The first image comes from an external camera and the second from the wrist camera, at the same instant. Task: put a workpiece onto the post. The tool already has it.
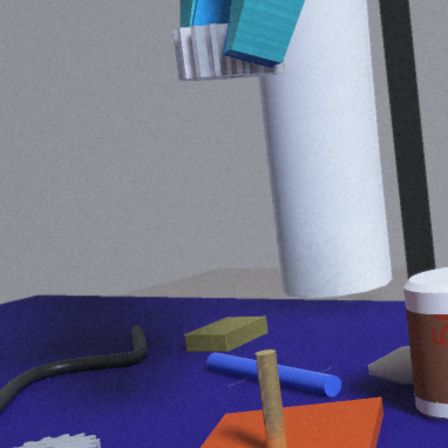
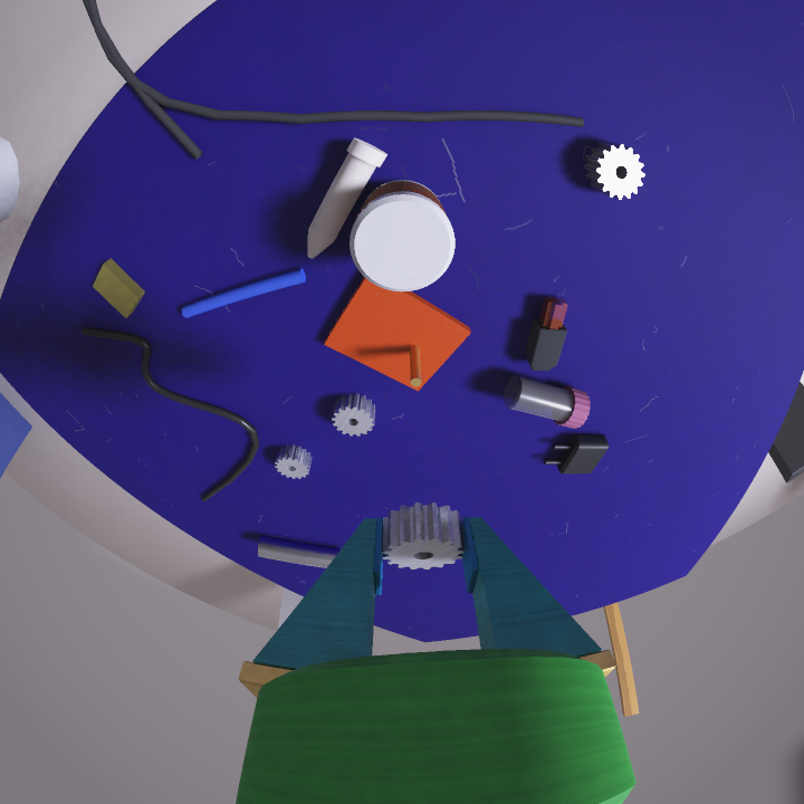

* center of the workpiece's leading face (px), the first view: [233, 76]
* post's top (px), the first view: [265, 352]
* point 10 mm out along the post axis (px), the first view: [261, 317]
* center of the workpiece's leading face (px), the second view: [422, 522]
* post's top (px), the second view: [416, 382]
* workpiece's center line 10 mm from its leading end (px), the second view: [423, 547]
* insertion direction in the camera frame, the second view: [0.00, -0.68, 0.73]
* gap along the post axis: 75.6 mm
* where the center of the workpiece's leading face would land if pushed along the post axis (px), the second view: [416, 381]
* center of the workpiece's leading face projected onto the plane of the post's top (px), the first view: [267, 352]

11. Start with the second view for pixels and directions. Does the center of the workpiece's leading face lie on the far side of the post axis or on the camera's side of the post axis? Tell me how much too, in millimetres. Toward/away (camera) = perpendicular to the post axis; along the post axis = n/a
camera's side, 0.5 mm
